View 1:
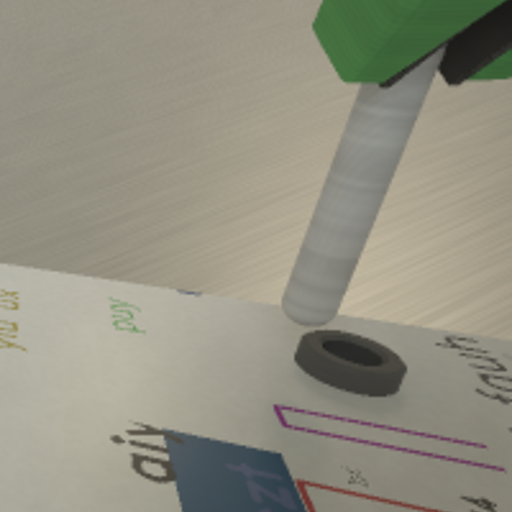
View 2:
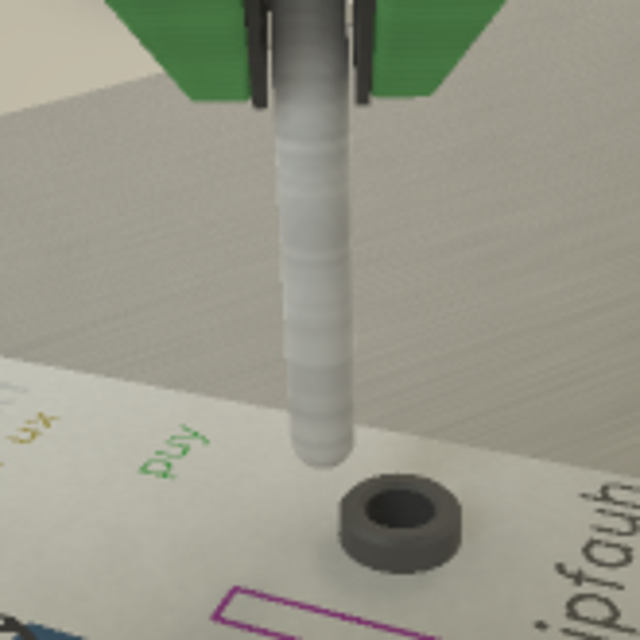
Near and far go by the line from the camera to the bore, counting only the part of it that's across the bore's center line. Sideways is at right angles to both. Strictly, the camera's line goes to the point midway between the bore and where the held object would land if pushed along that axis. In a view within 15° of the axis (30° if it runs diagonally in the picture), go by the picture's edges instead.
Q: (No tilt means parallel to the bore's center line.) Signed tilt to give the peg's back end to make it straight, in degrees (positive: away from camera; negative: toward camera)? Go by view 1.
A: +2°
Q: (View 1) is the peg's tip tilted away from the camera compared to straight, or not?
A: yes
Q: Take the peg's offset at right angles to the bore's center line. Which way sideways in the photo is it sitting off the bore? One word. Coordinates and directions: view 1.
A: left
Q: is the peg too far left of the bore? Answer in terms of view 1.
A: yes
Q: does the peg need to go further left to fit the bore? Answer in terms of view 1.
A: no
